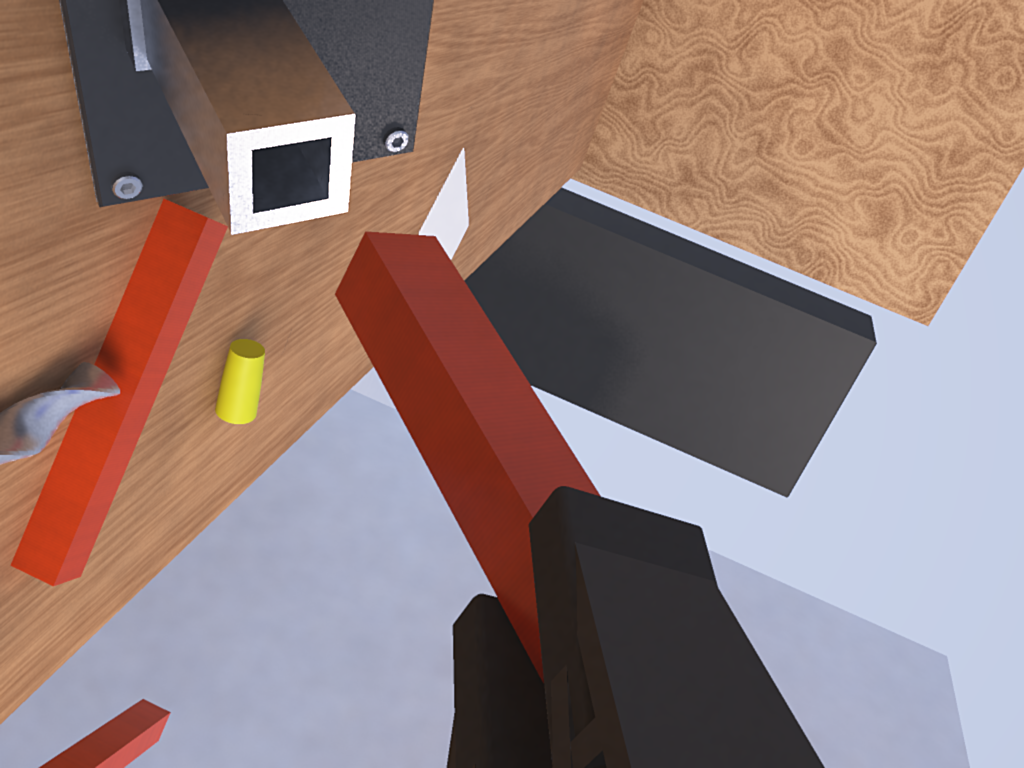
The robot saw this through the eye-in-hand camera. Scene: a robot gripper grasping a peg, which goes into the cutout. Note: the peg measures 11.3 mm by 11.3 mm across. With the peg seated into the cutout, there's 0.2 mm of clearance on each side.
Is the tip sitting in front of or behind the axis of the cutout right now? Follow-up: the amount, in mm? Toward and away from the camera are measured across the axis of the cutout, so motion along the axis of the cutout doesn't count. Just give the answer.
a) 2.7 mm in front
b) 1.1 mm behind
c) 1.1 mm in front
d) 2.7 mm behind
d

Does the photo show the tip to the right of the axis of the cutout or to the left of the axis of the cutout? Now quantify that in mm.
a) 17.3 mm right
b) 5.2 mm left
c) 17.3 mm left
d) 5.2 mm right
d

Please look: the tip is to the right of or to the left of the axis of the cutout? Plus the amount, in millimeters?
5.2 mm right

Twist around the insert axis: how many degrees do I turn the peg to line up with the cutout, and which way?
19.1°, counterclockwise

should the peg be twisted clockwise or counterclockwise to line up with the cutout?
counterclockwise
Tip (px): (385, 264)
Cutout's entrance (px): (291, 175)
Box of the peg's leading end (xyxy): [334, 231, 435, 295]
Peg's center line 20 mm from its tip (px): (448, 372)
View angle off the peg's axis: 51.3°
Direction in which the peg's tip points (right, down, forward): [-0.46, -0.74, 0.48]
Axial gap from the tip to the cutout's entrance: 20.3 mm
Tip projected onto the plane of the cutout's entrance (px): (330, 170)
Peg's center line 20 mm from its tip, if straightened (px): (448, 372)
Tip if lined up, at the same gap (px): (345, 272)
